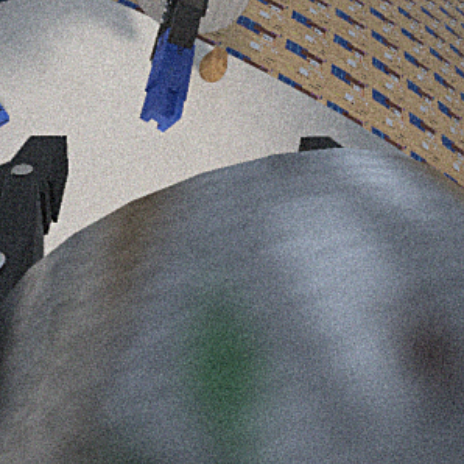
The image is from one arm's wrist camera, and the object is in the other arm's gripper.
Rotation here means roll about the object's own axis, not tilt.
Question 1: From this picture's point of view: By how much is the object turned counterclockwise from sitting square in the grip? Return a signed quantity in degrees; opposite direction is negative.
-21
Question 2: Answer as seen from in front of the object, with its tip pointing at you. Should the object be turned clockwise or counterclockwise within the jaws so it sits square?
Counterclockwise
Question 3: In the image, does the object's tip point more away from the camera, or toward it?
Toward
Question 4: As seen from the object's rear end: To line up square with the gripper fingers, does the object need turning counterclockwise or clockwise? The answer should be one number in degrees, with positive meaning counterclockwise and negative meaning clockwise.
-21
